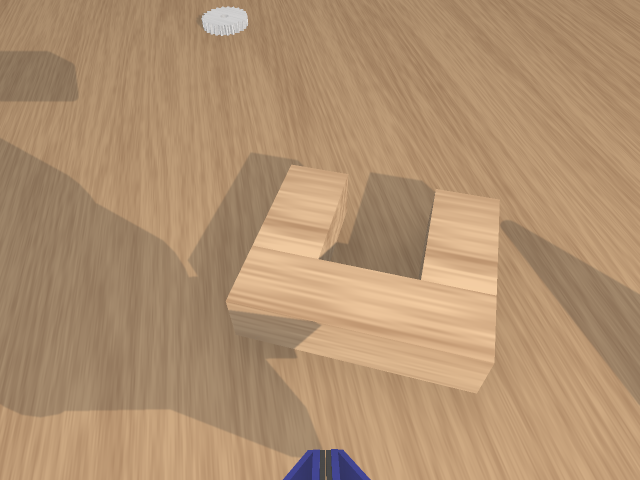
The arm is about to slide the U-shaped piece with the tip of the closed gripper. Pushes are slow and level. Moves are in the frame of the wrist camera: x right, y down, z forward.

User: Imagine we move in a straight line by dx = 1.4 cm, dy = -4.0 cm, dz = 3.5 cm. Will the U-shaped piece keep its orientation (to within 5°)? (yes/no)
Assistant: yes
